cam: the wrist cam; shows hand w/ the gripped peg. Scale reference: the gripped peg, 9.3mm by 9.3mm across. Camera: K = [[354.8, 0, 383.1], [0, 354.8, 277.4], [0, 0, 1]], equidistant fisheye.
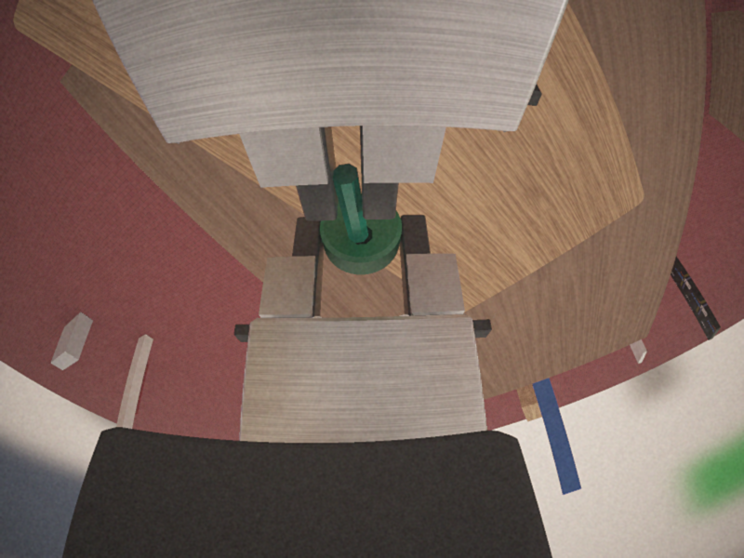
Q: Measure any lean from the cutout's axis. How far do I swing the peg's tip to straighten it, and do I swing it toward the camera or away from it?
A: 3°, toward the camera

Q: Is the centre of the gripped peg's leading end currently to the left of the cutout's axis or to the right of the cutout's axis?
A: Left

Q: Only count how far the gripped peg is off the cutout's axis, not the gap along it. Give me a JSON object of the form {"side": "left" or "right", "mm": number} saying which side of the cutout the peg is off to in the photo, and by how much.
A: {"side": "left", "mm": 1}
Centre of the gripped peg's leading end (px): (358, 233)
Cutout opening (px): (361, 234)
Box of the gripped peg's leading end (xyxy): [348, 224, 368, 242]
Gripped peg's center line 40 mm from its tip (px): (347, 186)
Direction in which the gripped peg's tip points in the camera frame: [0.04, 0.34, 0.94]
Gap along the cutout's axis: 1 mm
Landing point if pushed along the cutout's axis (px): (358, 234)
